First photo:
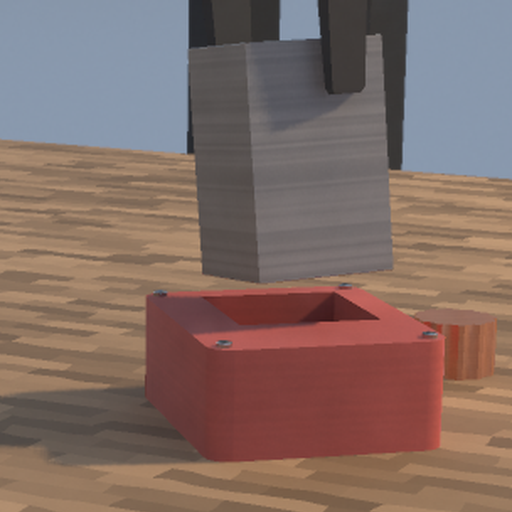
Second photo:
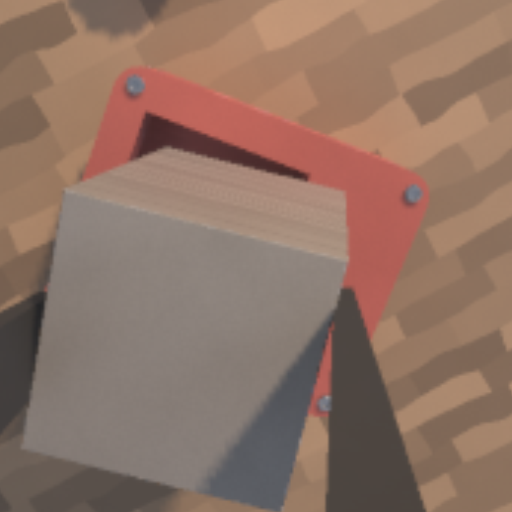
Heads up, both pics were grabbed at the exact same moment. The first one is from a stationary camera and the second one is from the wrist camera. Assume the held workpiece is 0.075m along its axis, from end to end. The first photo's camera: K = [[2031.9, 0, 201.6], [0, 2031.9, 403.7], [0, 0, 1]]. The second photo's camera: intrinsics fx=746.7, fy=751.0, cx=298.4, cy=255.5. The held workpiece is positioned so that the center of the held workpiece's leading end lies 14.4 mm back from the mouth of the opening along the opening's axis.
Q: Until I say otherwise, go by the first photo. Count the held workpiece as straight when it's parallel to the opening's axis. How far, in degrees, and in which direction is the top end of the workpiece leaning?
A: 4.8° to the left

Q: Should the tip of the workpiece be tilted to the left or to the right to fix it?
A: The tip should be tilted to the left.

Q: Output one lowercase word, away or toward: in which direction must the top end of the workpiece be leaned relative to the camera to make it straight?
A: toward

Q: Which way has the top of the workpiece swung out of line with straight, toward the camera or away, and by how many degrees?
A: Away from the camera, 4.9°

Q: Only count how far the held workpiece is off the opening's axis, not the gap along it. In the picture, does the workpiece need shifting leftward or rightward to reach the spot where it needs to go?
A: It needs shifting leftward.

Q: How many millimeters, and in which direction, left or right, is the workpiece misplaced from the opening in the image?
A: 2 mm, right

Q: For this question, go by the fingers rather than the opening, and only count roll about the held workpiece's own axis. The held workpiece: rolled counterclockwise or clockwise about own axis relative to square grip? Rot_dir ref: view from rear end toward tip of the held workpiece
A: clockwise

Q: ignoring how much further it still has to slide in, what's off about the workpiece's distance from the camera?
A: it's too close

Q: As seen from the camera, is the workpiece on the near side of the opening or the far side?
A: near

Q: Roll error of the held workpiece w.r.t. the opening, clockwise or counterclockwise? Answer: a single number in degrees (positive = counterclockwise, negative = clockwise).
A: 7.7

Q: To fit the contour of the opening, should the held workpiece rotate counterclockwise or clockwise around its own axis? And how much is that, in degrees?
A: 7.7° clockwise
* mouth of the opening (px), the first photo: [289, 307]
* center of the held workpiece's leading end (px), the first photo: [296, 272]
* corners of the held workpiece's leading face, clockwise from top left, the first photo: [202, 274], [329, 261], [393, 269], [259, 284]
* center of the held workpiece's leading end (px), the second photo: [236, 255]
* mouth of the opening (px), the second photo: [199, 224]
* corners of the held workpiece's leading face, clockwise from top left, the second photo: [167, 146], [345, 191], [301, 358], [133, 316]
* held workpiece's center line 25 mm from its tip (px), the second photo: [222, 280]
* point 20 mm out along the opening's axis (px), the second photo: [194, 238]
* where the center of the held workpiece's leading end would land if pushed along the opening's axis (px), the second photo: [237, 244]
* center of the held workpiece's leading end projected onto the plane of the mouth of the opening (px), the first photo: [295, 315]
